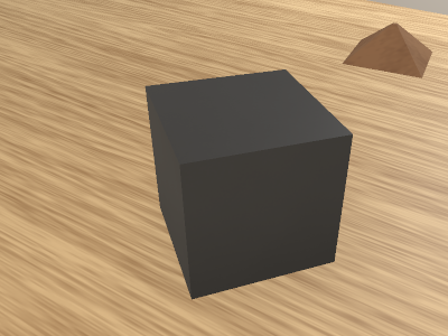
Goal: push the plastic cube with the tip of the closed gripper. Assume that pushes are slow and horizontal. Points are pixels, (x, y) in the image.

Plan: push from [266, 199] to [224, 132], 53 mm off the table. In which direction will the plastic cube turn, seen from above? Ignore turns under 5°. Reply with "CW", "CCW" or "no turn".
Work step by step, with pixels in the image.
In the image, it goes mostly up.
The center of mass is at [241, 175]. Projected to the push's height, it's at [241, 120].
The push's line passes left of the center of mass.
Pushing up, left of the center of mass, turns it clockwise.
Answer: CW
